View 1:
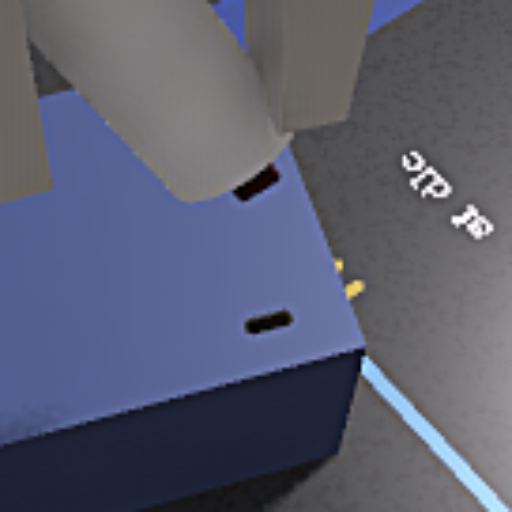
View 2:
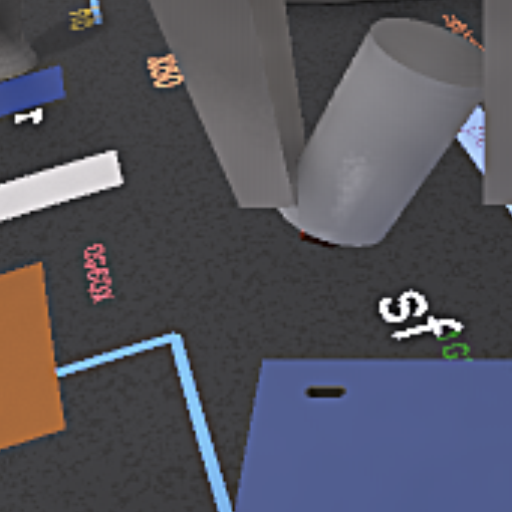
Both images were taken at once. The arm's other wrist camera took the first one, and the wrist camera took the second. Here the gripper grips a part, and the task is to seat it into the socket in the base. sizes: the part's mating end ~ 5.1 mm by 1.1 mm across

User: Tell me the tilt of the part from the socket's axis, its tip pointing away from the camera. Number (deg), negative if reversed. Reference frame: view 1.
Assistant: -2
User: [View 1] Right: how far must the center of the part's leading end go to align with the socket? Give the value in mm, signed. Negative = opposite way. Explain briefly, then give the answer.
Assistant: Tip at (260, 188), socket at (268, 322)
Gap along the axis ≈ 29.6 mm
Pushed straight in, it lands at (250, 321)
Its miss has a component of 18.8 px left
Scale that way ≈ 8.09 px/mm
Offset = 18.8 / 8.09 = 2.3 mm
Answer: 2.3
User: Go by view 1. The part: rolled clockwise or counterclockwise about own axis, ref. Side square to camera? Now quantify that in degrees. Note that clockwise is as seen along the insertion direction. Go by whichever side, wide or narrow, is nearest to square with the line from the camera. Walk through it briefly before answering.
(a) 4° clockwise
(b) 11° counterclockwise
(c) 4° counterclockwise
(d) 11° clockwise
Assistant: Across its tip, its midline runs from (240, 201) to (281, 175)
Square to the camera, that would run from (242, 203) to (279, 172)
So it's rolled about 11° clockwise
Answer: d
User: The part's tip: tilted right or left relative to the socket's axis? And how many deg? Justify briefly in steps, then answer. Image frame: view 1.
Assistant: Tip at (260, 188)
20 mm back along its center line: (162, 70)
If it were straight, that would be at (270, 66)
The difference has a component of 109.3 px left
At about 10.94 px/mm, that's 109.3 / 10.94 = 10.0 mm
Its tail end leans asin(10.0 / 20) = 30° that way, so its tip points right
Answer: 30° right
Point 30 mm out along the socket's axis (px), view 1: (283, 187)
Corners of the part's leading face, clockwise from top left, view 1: (239, 197), (279, 172), (282, 179), (242, 204)
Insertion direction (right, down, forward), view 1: [-0.05, 0.38, 0.92]
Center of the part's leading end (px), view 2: (317, 241)
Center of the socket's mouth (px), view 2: (325, 391)
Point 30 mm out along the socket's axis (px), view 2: (300, 235)
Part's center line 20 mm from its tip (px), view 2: (374, 148)
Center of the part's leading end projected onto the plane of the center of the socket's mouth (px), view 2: (339, 394)
